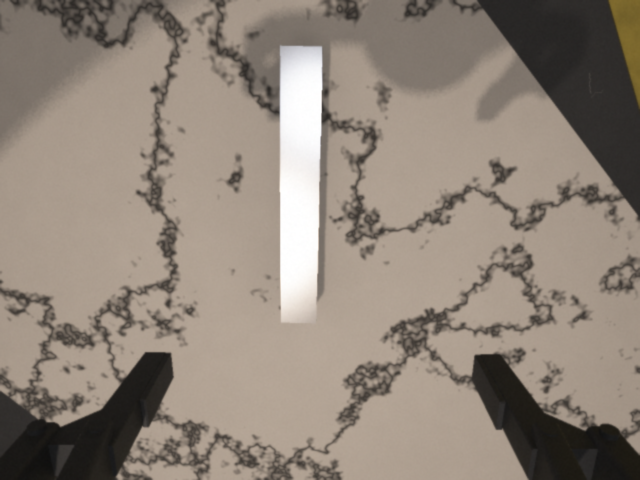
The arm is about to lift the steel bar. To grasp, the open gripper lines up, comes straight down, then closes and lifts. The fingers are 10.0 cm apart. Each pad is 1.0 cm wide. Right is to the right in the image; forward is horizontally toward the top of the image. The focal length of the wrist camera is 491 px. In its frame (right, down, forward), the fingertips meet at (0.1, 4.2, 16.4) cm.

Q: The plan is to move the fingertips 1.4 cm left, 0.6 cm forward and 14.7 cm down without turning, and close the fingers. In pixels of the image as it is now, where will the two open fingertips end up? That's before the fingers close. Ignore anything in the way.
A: (218, 222) and (381, 223)

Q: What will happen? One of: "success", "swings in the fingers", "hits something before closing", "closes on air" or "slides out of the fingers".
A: closes on air
